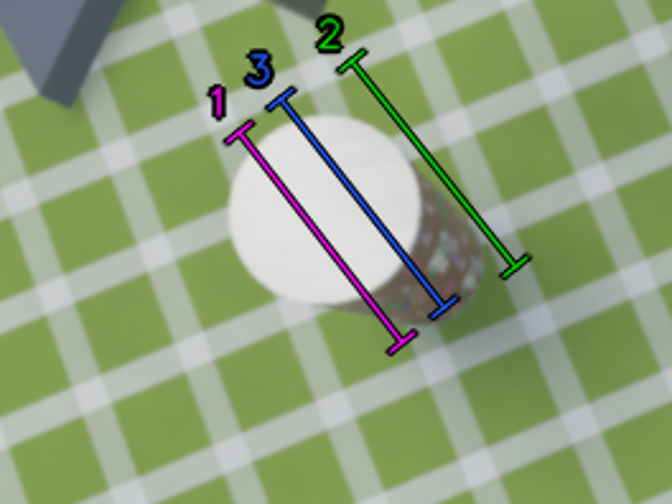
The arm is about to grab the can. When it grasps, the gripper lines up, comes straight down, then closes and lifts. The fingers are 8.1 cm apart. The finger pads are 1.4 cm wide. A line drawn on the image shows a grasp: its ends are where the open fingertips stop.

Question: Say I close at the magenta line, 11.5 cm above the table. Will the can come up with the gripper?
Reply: Yes.
